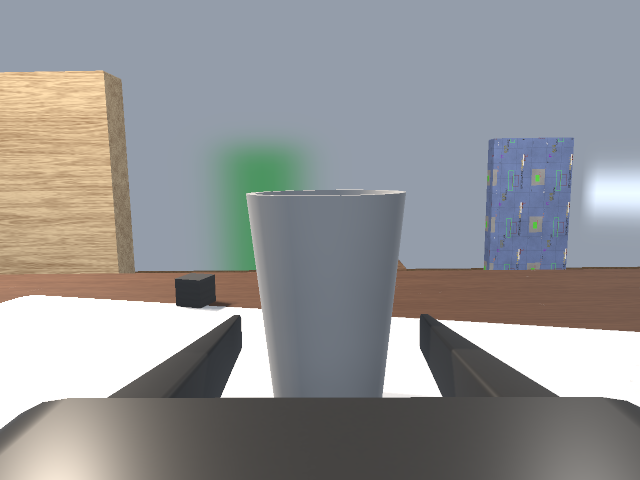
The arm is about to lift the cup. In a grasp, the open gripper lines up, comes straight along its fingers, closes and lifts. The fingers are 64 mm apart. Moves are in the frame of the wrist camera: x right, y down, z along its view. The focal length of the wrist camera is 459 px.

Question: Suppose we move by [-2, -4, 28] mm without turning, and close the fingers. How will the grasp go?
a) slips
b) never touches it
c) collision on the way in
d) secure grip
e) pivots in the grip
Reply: d
